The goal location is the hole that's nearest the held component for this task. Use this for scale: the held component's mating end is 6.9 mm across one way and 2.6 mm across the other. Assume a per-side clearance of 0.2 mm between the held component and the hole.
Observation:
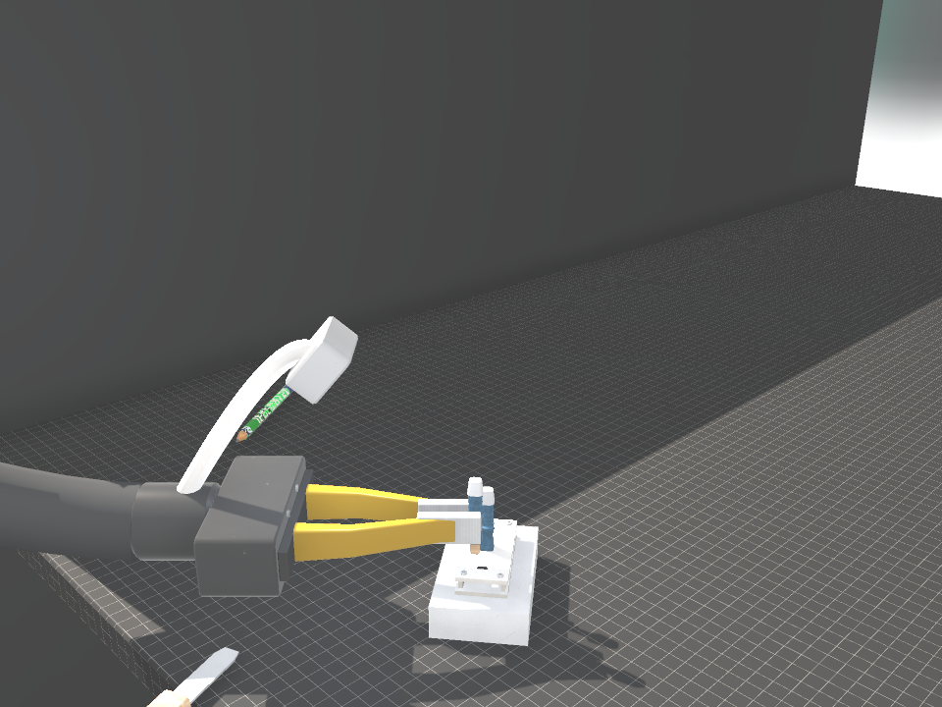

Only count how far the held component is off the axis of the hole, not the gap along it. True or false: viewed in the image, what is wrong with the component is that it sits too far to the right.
False
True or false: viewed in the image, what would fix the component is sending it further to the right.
True
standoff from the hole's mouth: 0.0087 m
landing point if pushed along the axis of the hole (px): (474, 564)
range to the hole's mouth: 65.9 cm
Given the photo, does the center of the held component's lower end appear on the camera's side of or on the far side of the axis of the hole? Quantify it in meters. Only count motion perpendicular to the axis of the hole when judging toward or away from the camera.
far side, 0.0036 m
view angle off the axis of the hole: 56°
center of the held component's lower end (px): (474, 553)
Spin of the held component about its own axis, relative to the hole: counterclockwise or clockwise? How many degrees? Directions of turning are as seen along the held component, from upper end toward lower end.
Hard to tell from this view: somewhere between 26° clockwise and 15° counterclockwise. I'd look again from closer, or from another side.
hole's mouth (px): (482, 567)
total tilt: 0°
